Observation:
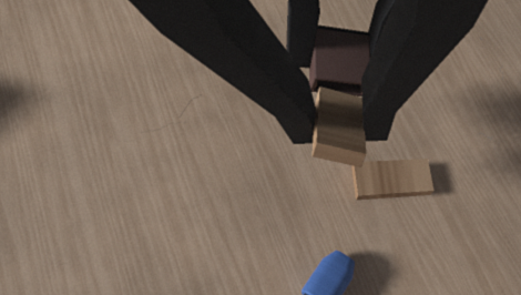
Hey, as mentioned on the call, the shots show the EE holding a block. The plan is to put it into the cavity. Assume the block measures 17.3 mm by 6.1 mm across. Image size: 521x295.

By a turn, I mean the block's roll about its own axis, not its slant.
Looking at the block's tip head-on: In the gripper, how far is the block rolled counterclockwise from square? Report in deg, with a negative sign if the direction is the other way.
19
